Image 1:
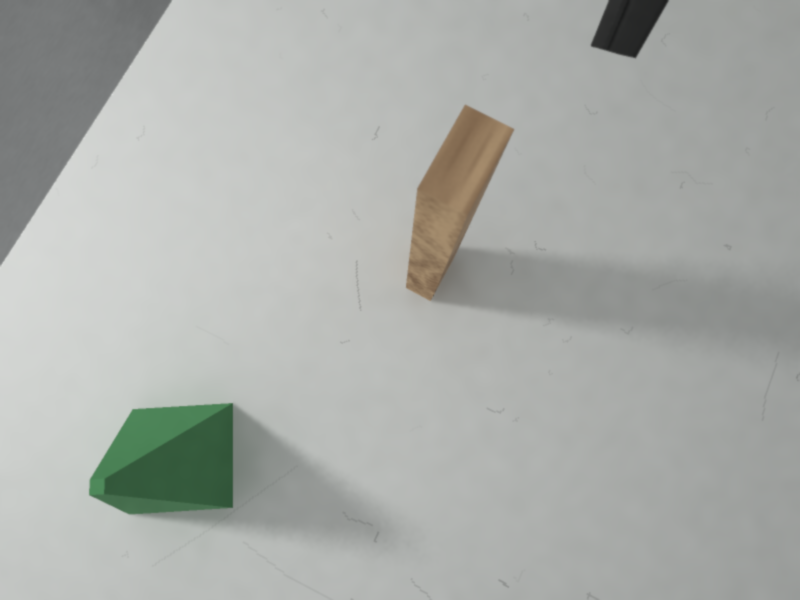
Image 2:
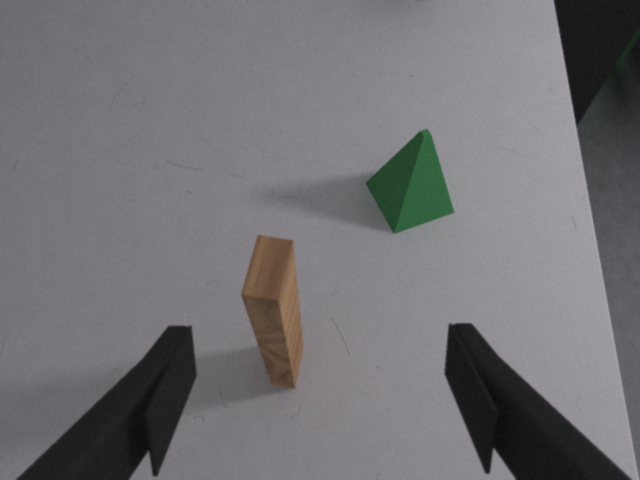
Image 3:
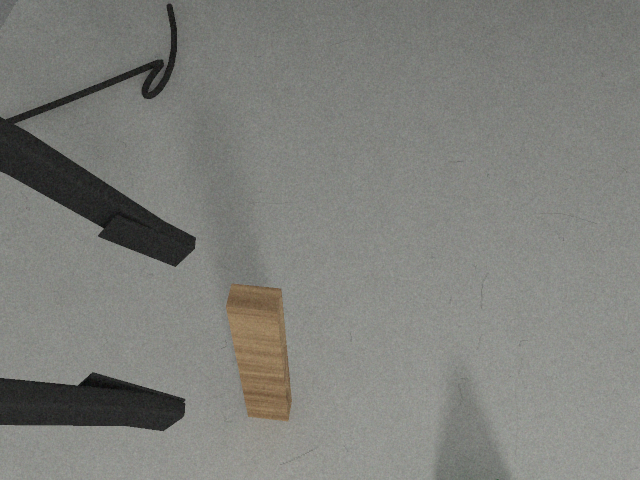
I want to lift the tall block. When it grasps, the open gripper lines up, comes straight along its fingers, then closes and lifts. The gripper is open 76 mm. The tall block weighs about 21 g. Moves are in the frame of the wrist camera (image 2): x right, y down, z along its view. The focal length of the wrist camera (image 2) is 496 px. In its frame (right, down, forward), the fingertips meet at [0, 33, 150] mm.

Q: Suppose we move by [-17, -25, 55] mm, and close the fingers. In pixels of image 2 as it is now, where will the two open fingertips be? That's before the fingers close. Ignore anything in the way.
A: [187, 261] and [371, 259]

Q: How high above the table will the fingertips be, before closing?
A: 87 mm

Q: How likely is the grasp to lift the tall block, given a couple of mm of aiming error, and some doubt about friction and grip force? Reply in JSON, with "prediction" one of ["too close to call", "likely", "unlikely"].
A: {"prediction": "likely"}

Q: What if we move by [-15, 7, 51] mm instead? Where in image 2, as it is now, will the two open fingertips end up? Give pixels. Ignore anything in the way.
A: [189, 339] and [377, 338]

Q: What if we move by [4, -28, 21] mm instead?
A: [223, 254] and [443, 253]
